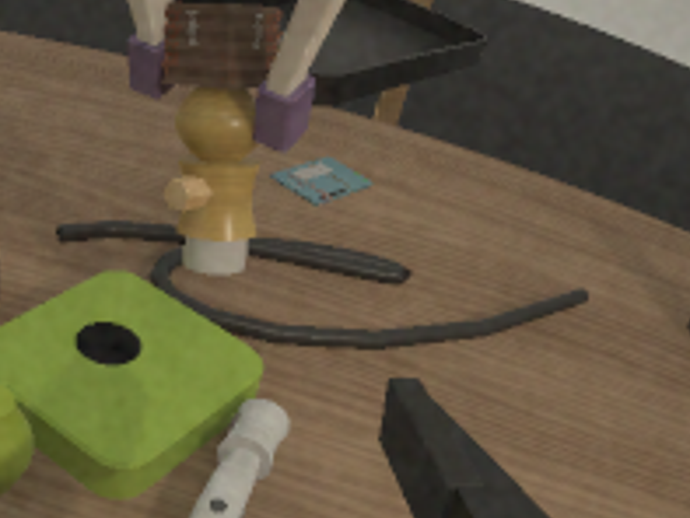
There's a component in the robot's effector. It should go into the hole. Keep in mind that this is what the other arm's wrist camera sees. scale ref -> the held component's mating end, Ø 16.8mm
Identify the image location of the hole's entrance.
(108, 343)
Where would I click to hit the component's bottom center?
(214, 266)
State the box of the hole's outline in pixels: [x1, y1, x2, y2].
[74, 321, 141, 365]
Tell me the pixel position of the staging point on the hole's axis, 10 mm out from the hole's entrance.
(112, 315)
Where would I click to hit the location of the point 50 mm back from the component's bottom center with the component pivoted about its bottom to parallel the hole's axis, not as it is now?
(250, 100)
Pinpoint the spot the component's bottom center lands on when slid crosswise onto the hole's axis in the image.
(118, 268)
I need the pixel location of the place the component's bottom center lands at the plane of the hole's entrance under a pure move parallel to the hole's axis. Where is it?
(198, 338)
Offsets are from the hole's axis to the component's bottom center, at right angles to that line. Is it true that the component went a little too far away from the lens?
Yes
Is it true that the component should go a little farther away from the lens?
No
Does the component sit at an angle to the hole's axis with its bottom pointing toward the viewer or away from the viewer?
toward
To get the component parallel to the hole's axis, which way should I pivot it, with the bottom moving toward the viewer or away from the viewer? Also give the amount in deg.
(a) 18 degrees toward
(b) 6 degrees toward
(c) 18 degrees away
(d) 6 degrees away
c
